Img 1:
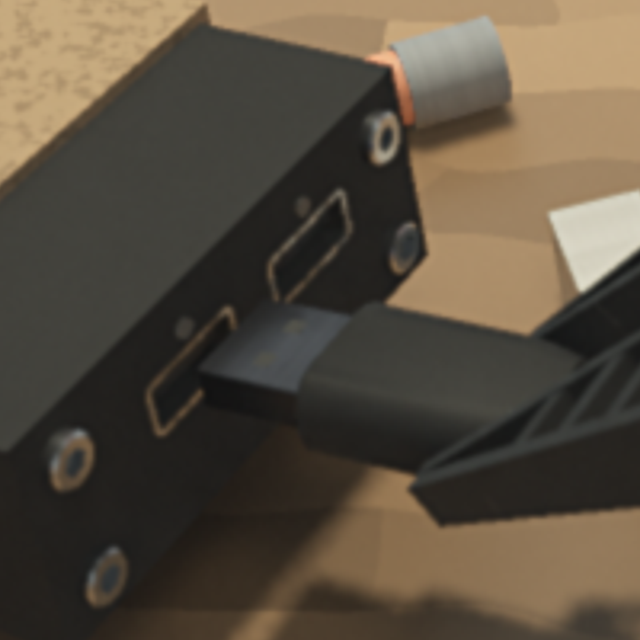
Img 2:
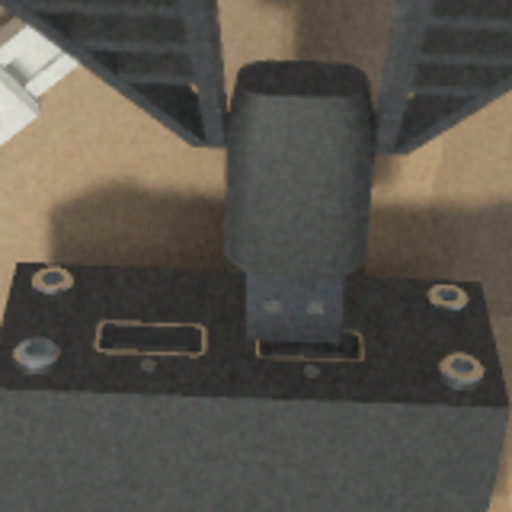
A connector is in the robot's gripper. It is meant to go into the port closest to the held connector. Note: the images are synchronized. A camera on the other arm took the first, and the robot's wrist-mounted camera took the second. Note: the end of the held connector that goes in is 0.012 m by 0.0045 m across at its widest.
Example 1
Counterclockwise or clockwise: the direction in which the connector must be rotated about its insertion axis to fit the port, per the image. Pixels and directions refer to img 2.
counterclockwise

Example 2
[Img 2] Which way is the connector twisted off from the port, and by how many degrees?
Clockwise, 3°

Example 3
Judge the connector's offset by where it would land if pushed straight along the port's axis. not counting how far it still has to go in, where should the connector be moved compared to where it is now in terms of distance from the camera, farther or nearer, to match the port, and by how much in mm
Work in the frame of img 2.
farther, 1.8 mm

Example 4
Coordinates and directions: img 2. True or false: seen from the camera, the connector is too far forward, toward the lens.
True

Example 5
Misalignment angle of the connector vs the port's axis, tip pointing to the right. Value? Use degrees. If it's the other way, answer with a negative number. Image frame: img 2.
2

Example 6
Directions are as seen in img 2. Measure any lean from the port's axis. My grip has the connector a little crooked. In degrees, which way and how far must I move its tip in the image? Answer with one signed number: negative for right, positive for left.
2°

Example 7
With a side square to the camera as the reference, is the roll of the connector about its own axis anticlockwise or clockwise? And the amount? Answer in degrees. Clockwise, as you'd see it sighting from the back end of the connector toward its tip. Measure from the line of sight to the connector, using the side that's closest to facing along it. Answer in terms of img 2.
0 degrees
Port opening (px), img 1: [194, 370]
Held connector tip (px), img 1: [234, 350]
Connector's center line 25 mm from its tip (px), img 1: [460, 402]
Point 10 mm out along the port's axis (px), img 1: [279, 395]
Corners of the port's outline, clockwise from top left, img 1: [227, 310], [237, 350], [160, 433], [149, 391]
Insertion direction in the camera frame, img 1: [-0.89, -0.17, 0.42]
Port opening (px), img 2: [309, 344]
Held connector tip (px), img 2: [293, 331]
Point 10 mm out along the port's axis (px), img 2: [316, 281]
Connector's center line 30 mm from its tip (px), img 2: [301, 123]
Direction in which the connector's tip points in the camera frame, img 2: [-0.04, 0.82, 0.57]
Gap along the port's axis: 3.4 mm
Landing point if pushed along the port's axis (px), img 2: [291, 352]
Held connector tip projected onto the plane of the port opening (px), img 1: [205, 342]
